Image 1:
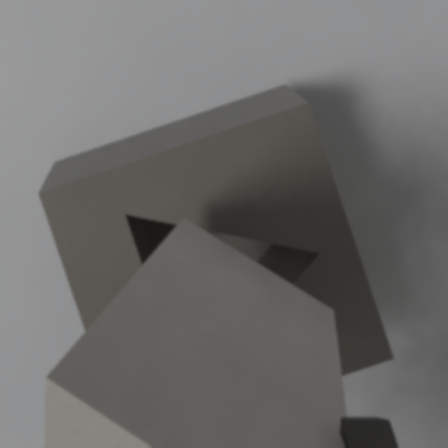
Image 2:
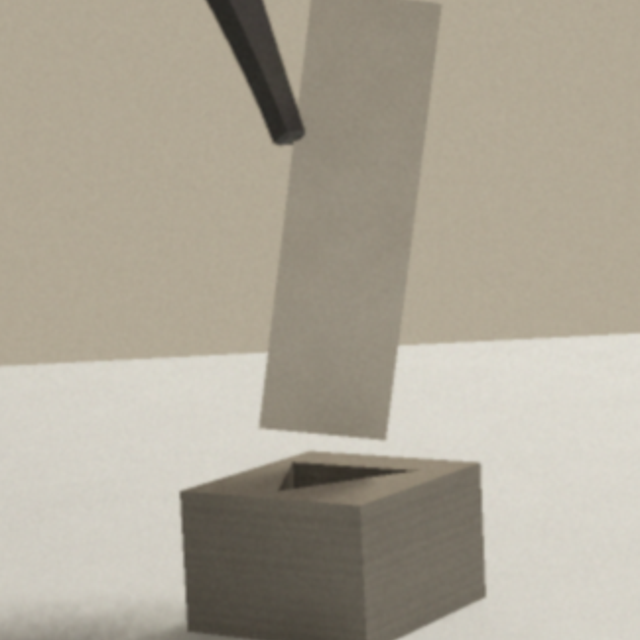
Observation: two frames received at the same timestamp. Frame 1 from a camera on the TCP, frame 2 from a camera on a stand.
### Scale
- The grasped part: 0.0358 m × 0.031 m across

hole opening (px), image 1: x=211, y=290
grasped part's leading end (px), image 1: x=232, y=306
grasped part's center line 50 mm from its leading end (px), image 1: x=212, y=371
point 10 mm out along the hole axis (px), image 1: x=213, y=303
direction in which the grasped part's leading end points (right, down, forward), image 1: [0.14, 0.09, 0.99]
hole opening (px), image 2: x=329, y=474
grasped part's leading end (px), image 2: x=318, y=428
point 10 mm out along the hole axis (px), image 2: x=328, y=439
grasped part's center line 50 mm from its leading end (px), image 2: x=340, y=253
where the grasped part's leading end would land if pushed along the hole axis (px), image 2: x=320, y=476
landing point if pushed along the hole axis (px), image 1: x=228, y=287

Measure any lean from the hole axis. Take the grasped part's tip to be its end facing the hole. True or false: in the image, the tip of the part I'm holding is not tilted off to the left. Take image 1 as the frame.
True

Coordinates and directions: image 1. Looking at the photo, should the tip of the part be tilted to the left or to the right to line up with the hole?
To the left.

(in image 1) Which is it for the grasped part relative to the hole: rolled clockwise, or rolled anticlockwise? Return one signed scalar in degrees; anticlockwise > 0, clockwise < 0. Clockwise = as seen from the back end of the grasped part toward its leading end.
-18.6

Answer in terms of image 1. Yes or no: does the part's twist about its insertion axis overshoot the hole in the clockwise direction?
Yes

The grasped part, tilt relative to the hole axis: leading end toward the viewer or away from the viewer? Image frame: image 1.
away

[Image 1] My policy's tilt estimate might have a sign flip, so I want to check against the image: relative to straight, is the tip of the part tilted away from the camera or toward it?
The tip is tilted away from the camera.

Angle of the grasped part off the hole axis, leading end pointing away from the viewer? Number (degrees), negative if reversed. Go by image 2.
-0.4

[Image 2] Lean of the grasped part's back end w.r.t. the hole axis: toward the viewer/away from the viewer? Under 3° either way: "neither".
neither
